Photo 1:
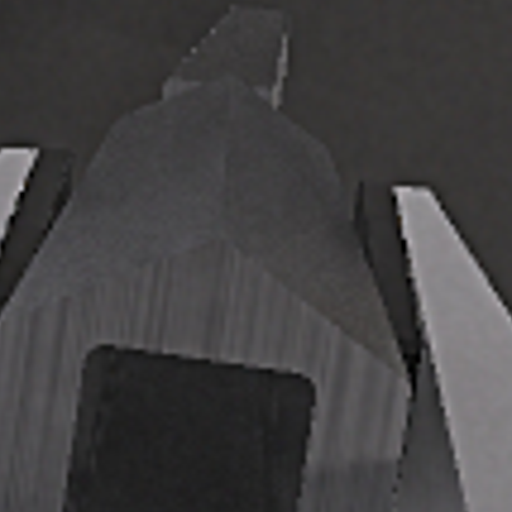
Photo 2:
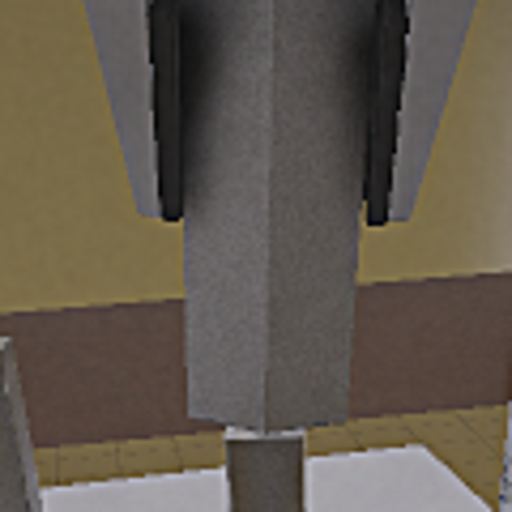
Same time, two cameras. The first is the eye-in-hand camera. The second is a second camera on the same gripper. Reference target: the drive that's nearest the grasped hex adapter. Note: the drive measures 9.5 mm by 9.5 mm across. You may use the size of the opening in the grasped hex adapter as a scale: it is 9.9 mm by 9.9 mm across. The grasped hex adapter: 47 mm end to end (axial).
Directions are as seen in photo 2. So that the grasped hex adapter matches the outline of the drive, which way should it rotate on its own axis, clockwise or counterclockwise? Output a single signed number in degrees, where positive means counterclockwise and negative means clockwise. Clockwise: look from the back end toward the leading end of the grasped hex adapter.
3
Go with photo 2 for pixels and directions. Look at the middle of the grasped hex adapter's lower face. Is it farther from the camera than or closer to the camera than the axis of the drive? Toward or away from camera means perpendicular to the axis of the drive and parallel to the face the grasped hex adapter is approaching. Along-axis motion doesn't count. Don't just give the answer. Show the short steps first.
Photo 2: leading end at (269, 407), drive at (265, 425)
Photo 1: leading end at (213, 192), drive at (213, 138)
Let g be the gap along the axis, d the offset away from photo 2's camera, and s the offset to the right in photo 2
s ≈ 0.6 mm
In photo 2 it looks 1.9 mm out along the axis: 0.96 g + 0.27 d = 1.9
In photo 1 it looks 4.1 mm out along the axis: 0.21 g - 0.92 d - 0.32 s = 4.1
Solving: g = 3.1 mm, d = -4.0 mm
So: closer
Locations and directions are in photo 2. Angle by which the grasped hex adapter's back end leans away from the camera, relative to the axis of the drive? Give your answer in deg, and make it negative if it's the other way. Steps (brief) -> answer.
If it were straight, the grasped hex adapter would be seen about 75° from end-on
It's seen about 75° from end-on
Its back end leans 75 - 75 = 0°
So: 0
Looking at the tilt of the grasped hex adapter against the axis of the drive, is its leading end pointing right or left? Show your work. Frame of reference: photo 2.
Leading end at (269, 407)
30 mm back along its center line: (277, 71)
If it were straight, that would be at (257, 71)
The difference has a component of 19.7 px right
At about 10.44 px/mm, that's 19.7 / 10.44 = 1.9 mm
Its back end leans asin(1.9 / 30) = 4° that way, so its leading end points left
So: left
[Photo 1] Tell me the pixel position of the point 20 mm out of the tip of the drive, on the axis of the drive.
(188, 195)
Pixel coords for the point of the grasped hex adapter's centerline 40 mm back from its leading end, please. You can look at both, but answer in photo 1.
(192, 402)
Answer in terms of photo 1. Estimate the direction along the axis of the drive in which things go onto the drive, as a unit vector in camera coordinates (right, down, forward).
[0.08, -0.06, 1.00]
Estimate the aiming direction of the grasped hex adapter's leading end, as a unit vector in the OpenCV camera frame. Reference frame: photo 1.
[0.02, -0.07, 1.00]
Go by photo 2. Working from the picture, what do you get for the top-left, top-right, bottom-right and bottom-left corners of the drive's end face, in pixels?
(227, 415), (303, 412), (305, 436), (224, 439)
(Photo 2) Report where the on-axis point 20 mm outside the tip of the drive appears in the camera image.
(257, 228)
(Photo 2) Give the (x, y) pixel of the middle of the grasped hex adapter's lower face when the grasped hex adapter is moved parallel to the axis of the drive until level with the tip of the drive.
(270, 435)
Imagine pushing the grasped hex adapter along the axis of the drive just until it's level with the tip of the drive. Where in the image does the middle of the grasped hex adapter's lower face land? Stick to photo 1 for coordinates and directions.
(216, 183)
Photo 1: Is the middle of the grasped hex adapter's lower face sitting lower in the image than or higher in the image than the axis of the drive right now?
lower
